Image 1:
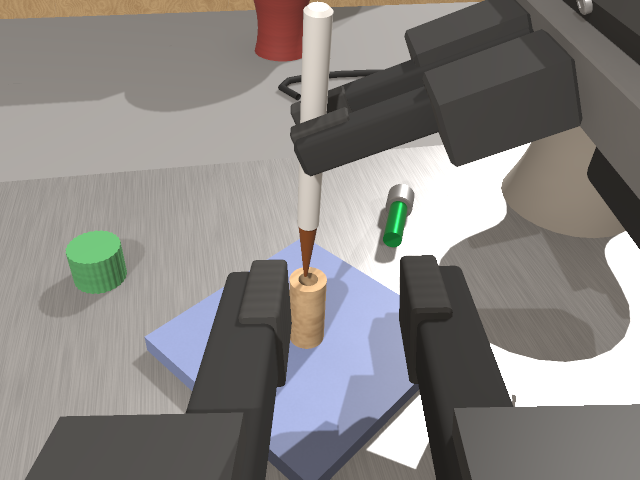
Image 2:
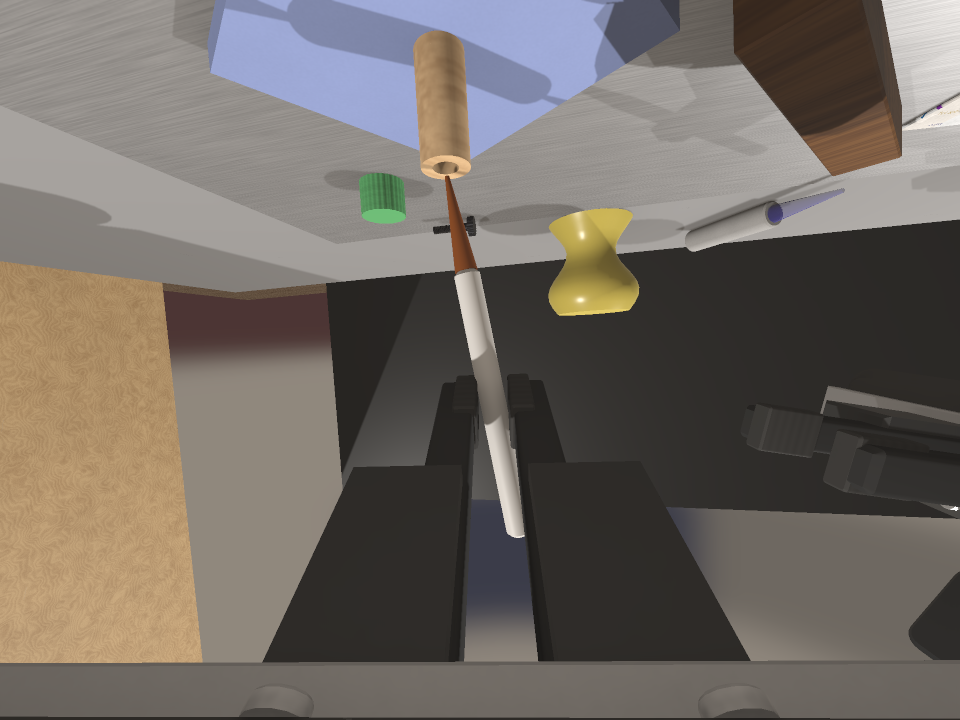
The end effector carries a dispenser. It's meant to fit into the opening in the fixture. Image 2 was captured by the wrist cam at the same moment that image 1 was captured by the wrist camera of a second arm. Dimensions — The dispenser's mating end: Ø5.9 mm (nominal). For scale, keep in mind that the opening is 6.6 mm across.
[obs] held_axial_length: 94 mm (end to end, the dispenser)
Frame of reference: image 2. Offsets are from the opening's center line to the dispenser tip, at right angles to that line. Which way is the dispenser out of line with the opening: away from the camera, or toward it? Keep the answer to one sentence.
It is out of line away from the camera.
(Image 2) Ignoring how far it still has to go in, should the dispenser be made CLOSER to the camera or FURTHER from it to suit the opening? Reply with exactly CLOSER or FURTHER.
CLOSER
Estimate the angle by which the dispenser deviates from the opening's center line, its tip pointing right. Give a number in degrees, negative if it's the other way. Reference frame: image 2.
-8
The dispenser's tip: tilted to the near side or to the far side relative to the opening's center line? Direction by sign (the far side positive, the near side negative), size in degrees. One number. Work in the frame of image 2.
1
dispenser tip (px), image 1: (305, 275)
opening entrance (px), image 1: (308, 279)
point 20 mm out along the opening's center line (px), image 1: (309, 232)
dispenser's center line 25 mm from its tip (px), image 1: (308, 223)
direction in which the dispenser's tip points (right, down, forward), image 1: [-0.05, 0.69, 0.72]
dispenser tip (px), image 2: (447, 176)
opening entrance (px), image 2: (445, 168)
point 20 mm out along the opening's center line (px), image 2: (450, 249)
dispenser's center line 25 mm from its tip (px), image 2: (467, 274)
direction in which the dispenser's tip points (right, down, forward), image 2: [-0.20, -0.98, -0.04]
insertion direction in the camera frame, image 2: [-0.06, -1.00, -0.06]
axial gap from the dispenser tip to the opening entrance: 2 mm
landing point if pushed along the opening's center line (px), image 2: (446, 169)
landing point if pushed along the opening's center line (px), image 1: (305, 279)
